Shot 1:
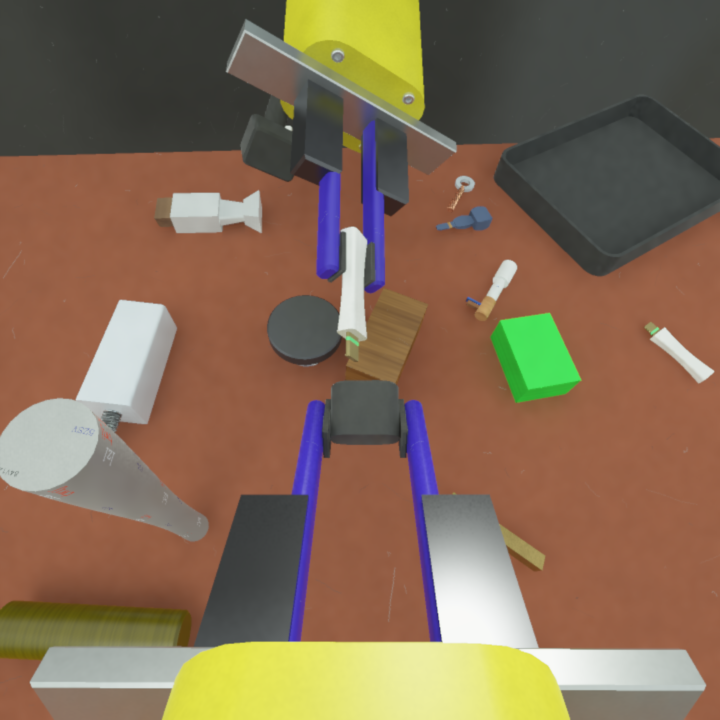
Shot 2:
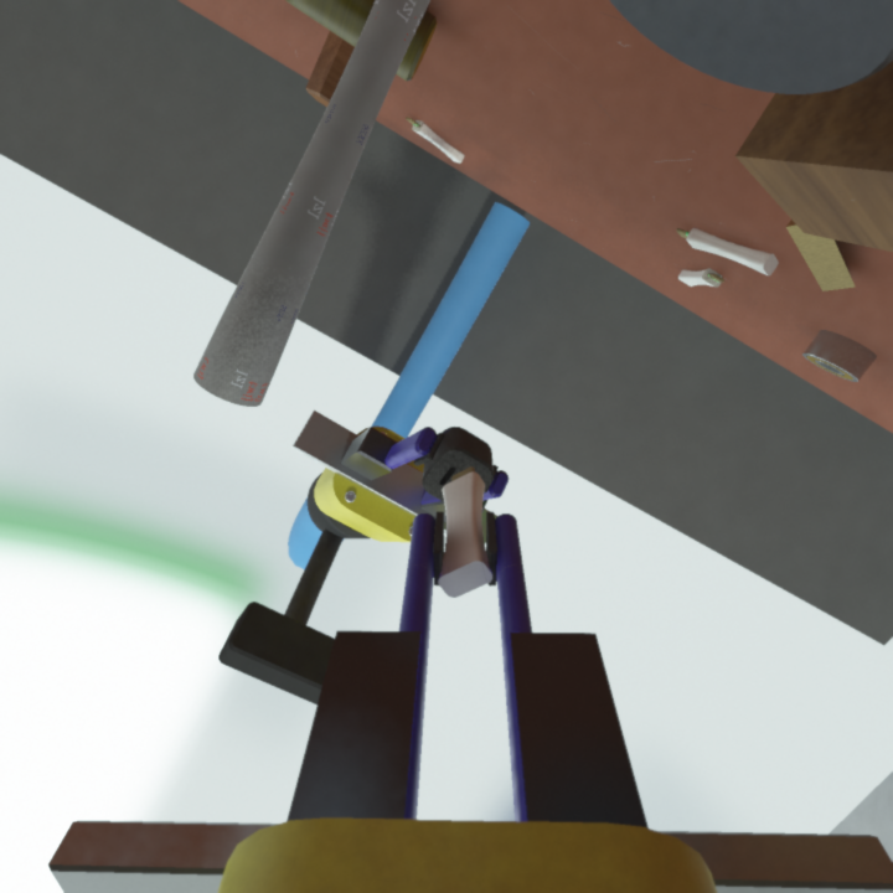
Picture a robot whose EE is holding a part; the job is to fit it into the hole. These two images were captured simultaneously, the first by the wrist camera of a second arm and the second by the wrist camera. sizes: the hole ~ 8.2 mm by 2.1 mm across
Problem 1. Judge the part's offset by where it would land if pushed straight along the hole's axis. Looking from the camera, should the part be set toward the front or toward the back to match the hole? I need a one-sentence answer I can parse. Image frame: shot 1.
It should be set toward the front.
